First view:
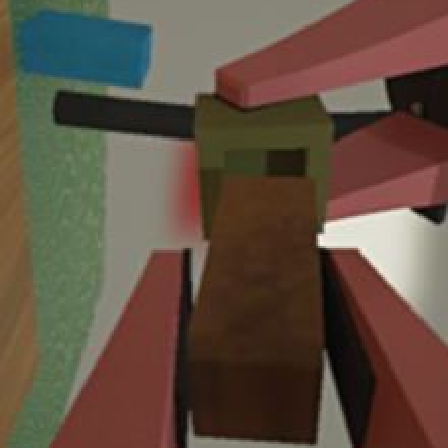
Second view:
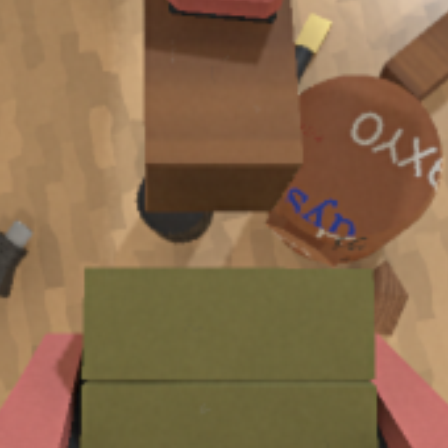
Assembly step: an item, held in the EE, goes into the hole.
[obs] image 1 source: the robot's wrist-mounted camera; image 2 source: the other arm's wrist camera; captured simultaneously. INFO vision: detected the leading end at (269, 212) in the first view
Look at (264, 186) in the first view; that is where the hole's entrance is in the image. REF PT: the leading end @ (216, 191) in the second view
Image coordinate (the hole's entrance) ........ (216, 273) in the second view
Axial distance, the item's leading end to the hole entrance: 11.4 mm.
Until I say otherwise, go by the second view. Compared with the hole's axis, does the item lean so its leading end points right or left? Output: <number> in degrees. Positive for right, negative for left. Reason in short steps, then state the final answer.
Leading end at (216, 191)
20 mm back along its center line: (211, 63)
If it were straight, that would be at (216, 53)
The difference has a component of 4.9 px left
At about 6.89 px/mm, that's 4.9 / 6.89 = 0.7 mm
Its back end leans asin(0.7 / 20) = 2° that way, so its leading end points right
Answer: +2
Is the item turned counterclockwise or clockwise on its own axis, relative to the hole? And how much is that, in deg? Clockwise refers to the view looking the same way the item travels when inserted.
Counterclockwise, 1°
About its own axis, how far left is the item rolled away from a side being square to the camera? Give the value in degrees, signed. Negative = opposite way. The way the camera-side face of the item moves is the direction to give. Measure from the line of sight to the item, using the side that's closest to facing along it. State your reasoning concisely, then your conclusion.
Across its leading end, its midline runs from (147, 192) to (284, 191)
Square to the camera, that would run from (148, 194) to (285, 189)
So it's rolled about 7° right
Answer: -7
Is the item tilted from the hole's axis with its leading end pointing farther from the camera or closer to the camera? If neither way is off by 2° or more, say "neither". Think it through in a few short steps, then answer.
Leading end at (216, 191)
20 mm back along its center line: (211, 63)
If it were straight, that would be at (216, 53)
The difference has a component of 8.0 px farther from the camera
At about 2.57 px/mm, that's 8.0 / 2.57 = 3.1 mm
Its back end leans asin(3.1 / 20) = 9° that way, so its leading end points closer to the camera
Answer: Closer
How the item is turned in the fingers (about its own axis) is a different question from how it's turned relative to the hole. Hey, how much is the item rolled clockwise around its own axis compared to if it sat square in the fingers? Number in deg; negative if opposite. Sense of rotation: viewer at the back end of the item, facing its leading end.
-3
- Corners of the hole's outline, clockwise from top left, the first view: (222, 152), (306, 148), (302, 217), (225, 221)
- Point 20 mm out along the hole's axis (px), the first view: (273, 235)
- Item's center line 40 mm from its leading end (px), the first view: (257, 356)
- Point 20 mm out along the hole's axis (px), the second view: (216, 132)
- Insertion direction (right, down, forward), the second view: [0.00, 1.00, -0.10]
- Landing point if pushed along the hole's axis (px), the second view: (216, 273)
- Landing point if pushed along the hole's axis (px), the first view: (264, 186)
